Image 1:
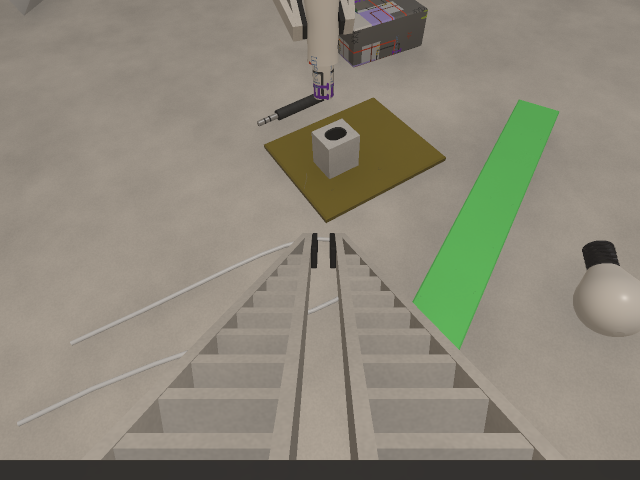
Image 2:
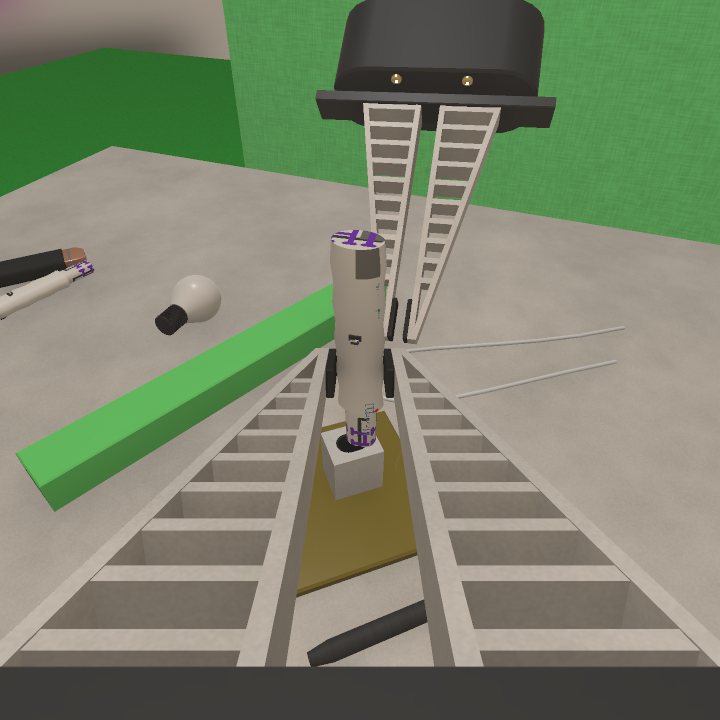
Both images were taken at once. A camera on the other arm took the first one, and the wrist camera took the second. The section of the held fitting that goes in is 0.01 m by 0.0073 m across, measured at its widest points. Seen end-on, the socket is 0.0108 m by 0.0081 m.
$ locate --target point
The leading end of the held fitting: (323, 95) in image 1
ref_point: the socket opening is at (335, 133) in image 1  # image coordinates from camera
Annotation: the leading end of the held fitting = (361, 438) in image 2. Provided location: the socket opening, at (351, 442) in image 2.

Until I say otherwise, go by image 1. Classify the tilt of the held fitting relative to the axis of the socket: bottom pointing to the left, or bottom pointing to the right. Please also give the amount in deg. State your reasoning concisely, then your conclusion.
Bottom at (323, 95)
30 mm back along its center line: (322, 33)
If it were straight, that would be at (321, 34)
The difference has a component of 0.5 px to the right
At about 2.32 px/mm, that's 0.5 / 2.32 = 0.2 mm
Its top leans asin(0.2 / 30) = 0° that way
=> 0°
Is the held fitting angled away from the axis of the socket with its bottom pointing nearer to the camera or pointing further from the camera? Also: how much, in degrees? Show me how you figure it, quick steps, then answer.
If it were straight, the held fitting would be seen about 56° from end-on
It's seen about 58° from end-on
Its top leans 58 - 56 = 2° further from the camera, so its bottom points nearer to the camera
=> Nearer, 2°
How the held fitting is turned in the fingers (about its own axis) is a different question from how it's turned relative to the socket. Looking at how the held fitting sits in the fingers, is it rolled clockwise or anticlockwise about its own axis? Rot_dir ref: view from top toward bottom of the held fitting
Clockwise
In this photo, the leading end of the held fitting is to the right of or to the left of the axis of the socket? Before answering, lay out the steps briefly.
Bottom at (323, 95), socket at (335, 133)
Gap along the axis ≈ 14.9 mm
Pushed straight in, it lands at (324, 120)
Its miss has a component of 10.9 px to the left
Scale that way ≈ 1.92 px/mm
Offset = 10.9 / 1.92 = 5.7 mm
=> Left
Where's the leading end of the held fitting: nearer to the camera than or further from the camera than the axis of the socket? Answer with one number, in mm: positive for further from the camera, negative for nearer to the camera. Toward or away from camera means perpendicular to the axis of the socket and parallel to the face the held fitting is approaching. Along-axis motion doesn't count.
+10.3
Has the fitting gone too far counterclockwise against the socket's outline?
No
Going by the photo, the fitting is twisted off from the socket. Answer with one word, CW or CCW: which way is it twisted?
CW
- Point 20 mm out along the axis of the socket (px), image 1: (335, 99)
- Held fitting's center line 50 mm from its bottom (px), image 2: (359, 320)
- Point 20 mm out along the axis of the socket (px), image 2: (351, 403)
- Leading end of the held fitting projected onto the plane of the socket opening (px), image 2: (361, 466)
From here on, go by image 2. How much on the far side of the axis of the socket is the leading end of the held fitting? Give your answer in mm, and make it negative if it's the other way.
-11.3
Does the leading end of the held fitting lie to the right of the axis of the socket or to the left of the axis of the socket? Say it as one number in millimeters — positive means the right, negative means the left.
+3.3
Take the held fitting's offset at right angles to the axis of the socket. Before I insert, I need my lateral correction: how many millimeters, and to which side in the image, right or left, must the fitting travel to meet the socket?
3.3 mm, left
